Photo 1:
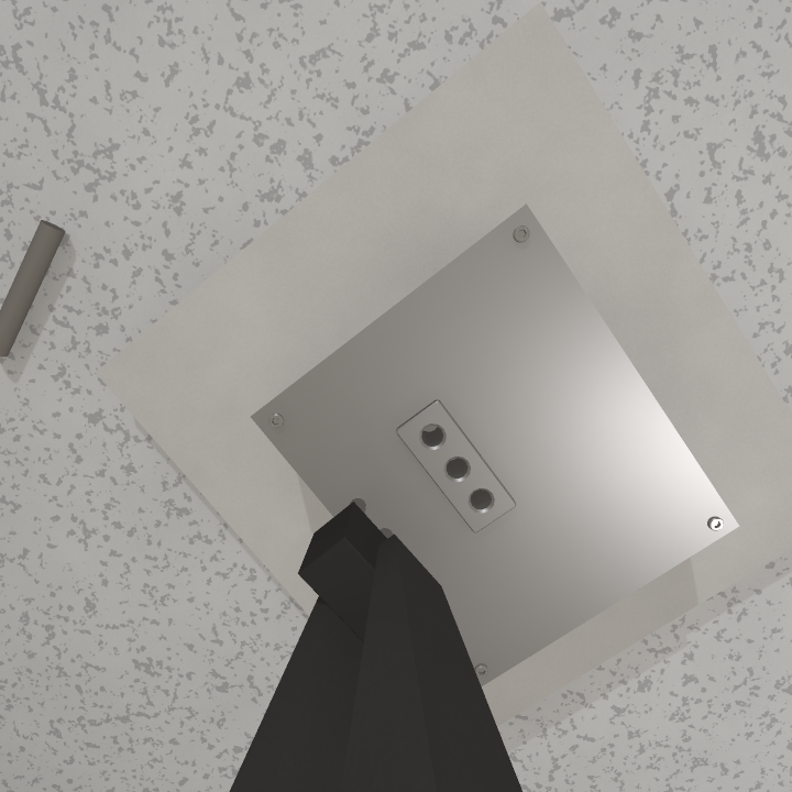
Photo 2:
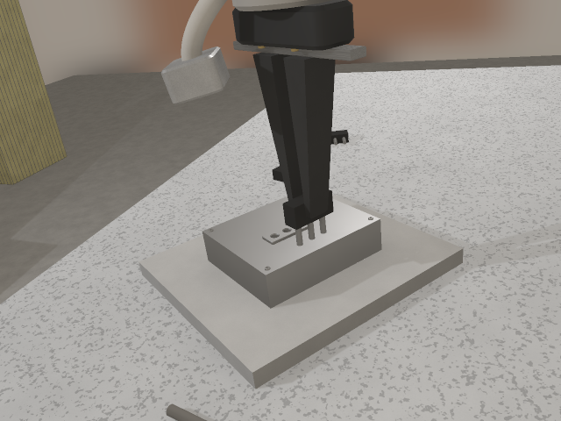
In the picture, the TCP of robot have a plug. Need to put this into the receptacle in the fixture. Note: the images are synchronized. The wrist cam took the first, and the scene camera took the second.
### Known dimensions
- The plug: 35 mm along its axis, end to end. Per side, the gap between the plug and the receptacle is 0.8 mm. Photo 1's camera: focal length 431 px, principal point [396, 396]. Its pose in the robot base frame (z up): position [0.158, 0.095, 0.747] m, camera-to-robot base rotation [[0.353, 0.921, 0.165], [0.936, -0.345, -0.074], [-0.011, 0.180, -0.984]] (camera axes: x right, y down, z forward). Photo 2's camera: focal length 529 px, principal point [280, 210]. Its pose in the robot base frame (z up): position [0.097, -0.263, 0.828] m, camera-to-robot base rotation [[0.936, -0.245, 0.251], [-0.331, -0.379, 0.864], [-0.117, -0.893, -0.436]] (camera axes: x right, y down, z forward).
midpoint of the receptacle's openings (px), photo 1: [457, 469]
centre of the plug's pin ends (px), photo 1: [384, 535]
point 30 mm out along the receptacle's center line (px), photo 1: [475, 516]
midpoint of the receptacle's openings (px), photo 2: [286, 230]
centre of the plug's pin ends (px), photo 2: [311, 238]
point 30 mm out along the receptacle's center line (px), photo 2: [282, 196]
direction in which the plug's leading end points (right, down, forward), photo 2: [0.12, 0.89, 0.44]
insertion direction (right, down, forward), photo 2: [0.12, 0.89, 0.44]
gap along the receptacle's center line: 2.1 mm
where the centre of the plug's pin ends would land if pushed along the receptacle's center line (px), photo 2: [312, 240]
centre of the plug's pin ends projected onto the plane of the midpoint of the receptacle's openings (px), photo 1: [385, 532]
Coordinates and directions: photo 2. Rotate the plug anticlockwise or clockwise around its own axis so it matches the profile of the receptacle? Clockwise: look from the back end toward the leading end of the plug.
clockwise
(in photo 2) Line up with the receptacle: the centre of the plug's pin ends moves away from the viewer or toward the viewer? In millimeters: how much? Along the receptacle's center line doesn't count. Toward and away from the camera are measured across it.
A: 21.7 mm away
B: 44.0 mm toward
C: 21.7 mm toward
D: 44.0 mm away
A
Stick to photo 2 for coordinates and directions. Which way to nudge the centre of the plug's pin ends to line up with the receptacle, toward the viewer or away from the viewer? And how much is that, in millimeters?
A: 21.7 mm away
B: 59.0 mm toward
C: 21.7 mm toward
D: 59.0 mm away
A
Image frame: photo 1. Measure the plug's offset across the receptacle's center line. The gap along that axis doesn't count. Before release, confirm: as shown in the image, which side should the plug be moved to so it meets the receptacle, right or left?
Right
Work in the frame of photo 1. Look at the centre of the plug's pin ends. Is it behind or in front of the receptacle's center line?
behind
